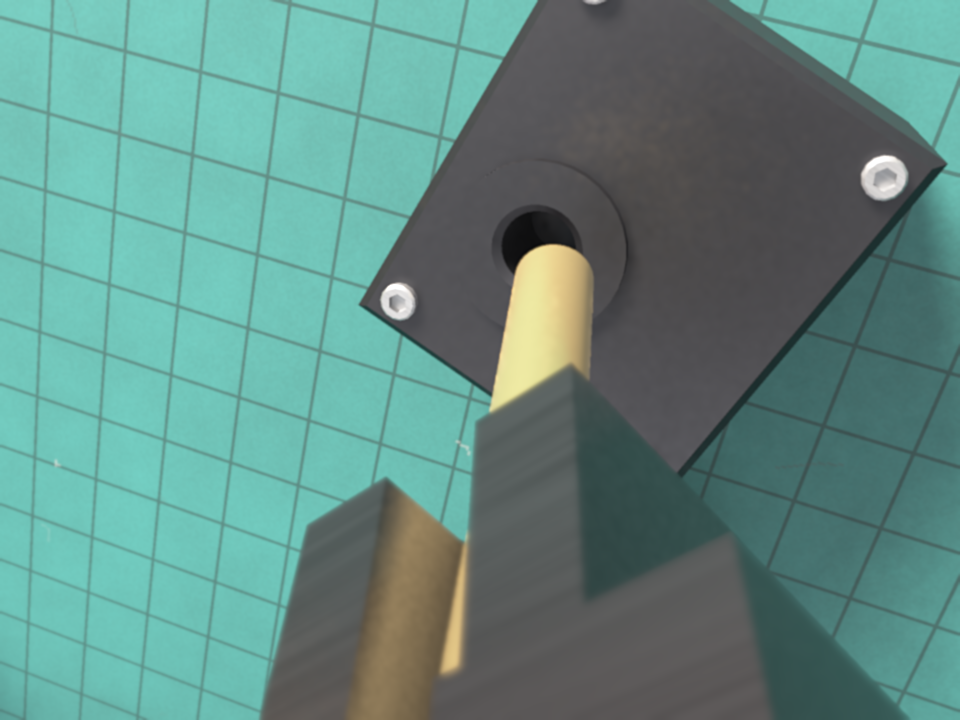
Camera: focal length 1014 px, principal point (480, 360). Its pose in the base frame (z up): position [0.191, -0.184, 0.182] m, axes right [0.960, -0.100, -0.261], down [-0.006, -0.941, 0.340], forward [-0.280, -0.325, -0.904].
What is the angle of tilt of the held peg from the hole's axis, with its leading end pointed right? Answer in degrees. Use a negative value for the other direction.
-8
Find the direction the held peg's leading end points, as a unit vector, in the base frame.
[-0.12, 0.22, -0.97]
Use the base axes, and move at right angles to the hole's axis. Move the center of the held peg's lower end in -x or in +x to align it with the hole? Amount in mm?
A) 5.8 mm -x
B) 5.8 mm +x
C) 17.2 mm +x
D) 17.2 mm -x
A
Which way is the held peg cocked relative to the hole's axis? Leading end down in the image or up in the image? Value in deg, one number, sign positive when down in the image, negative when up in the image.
-12
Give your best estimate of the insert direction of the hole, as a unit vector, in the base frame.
[0.00, 0.00, -1.00]
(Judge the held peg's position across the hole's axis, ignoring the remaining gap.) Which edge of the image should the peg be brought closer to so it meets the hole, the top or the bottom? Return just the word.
bottom
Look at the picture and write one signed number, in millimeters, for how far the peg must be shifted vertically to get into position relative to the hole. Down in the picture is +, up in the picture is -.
+0.7 mm
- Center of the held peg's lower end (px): (554, 280)
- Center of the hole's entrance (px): (536, 250)
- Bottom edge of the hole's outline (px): (535, 287)
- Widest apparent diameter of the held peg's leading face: 78 px
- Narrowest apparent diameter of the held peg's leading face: 69 px
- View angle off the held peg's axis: 28°
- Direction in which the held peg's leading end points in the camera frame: [0.12, -0.53, 0.84]
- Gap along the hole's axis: 16.6 mm
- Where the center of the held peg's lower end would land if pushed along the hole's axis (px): (577, 248)
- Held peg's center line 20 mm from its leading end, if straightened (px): (517, 330)
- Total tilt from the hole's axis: 14°
